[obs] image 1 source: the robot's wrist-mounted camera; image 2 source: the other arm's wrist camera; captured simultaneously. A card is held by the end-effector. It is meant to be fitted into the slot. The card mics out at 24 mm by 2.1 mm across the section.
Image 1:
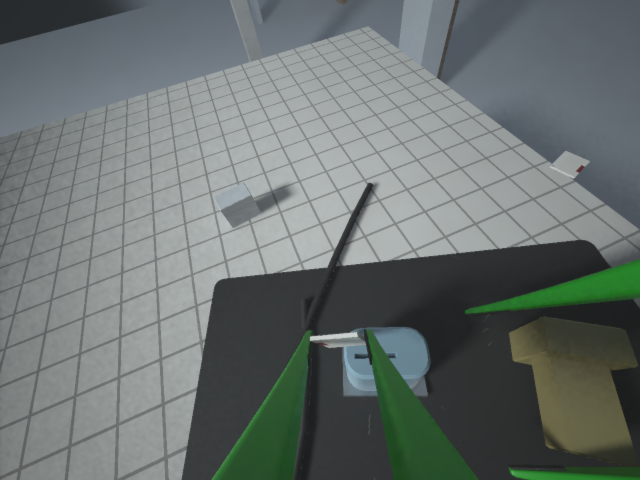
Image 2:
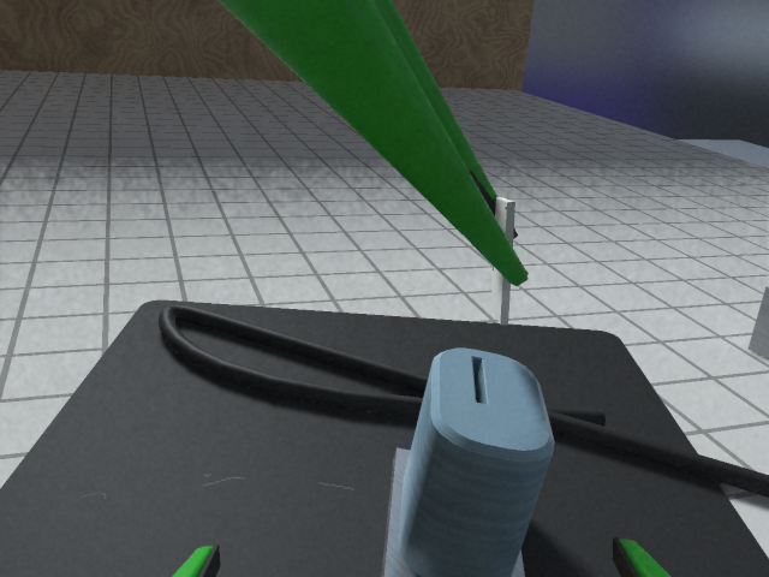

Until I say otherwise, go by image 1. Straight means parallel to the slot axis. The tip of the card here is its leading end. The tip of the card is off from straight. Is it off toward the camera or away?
away
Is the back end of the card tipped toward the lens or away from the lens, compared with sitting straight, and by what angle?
Toward the lens, 11°
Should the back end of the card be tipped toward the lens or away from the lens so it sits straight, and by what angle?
Away from the lens, 11°
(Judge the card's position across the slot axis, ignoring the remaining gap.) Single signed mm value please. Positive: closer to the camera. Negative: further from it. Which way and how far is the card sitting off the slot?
-1.9
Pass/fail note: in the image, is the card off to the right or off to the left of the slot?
Off to the left
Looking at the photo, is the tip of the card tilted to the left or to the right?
To the right.
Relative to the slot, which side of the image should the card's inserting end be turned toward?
Left
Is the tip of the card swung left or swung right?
It's swung right.
